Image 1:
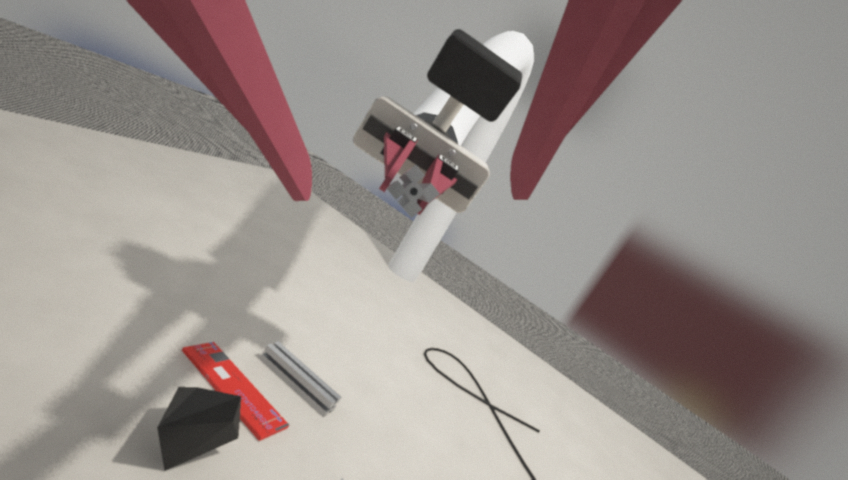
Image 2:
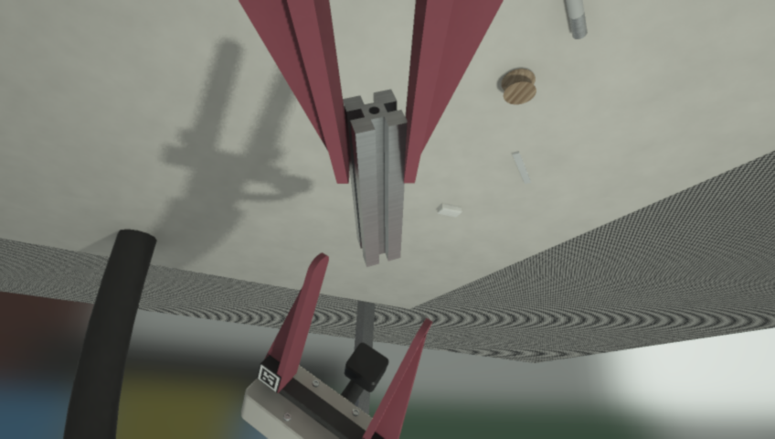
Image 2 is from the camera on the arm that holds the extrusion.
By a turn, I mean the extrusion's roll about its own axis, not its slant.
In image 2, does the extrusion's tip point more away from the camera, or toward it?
away

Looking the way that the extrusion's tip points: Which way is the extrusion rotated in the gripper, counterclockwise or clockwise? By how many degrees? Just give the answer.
17° counterclockwise

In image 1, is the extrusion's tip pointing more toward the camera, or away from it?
toward
